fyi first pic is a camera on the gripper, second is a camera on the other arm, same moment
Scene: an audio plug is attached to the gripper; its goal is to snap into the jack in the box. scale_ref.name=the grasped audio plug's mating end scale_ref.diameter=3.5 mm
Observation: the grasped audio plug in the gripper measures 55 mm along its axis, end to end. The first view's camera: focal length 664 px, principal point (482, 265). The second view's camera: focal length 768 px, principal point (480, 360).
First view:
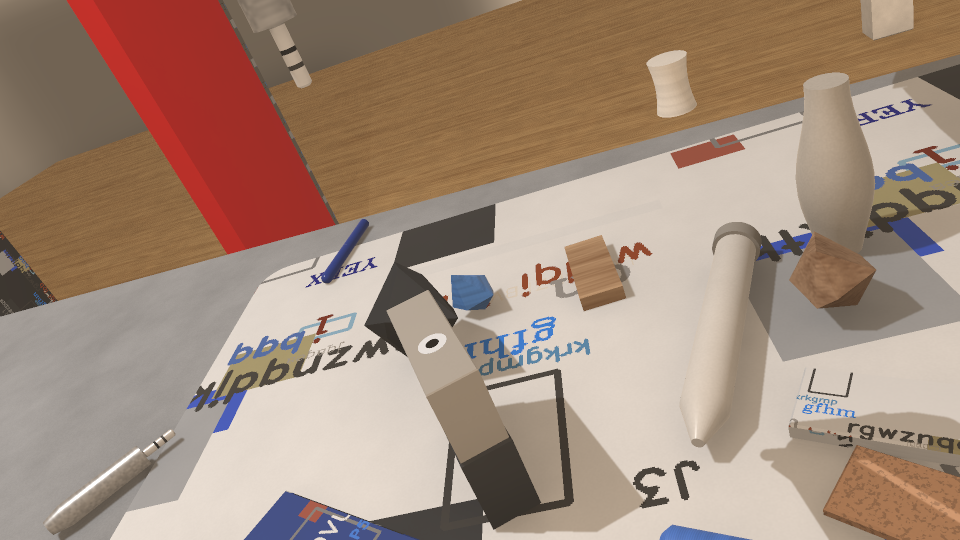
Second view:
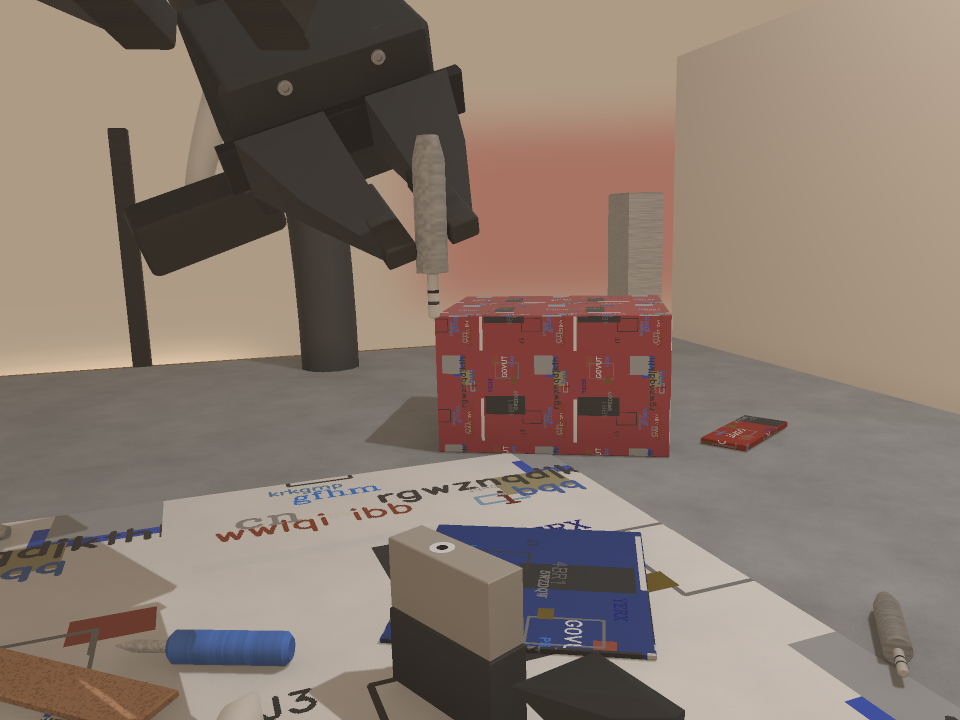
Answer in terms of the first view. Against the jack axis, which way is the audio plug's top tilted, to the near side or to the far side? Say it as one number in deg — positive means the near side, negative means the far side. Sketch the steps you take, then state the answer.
If it were straight, the audio plug would be seen about 81° from end-on
It's seen about 80° from end-on
Its top leans 81 - 80 = 1° to the near side, so its tip points to the far side
Final answer: 1
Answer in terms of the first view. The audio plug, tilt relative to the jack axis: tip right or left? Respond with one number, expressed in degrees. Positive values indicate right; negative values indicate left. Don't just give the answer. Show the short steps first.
Tip at (305, 85)
10 mm back along its center line: (284, 42)
If it were straight, that would be at (284, 42)
The difference has a component of 0.1 px right
At about 4.7 px/mm, that's 0.1 / 4.7 = 0.0 mm
Its top leans asin(0.0 / 10) = 0° that way
Final answer: 0
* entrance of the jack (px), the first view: (432, 343)
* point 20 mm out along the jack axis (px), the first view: (404, 286)
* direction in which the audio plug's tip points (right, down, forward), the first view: [0.33, 0.81, 0.49]
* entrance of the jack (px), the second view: (442, 547)
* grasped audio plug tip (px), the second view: (434, 317)
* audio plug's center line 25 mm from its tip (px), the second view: (431, 236)
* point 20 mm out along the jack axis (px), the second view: (440, 489)
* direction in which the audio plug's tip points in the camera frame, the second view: [0.03, 0.98, 0.18]
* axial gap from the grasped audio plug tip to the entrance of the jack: 76.0 mm
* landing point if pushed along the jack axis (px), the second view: (442, 547)
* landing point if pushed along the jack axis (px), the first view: (432, 343)
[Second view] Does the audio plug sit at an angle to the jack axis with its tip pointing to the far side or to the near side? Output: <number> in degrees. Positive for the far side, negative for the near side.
0
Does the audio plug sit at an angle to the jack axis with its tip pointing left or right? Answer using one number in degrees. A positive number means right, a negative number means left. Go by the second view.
0
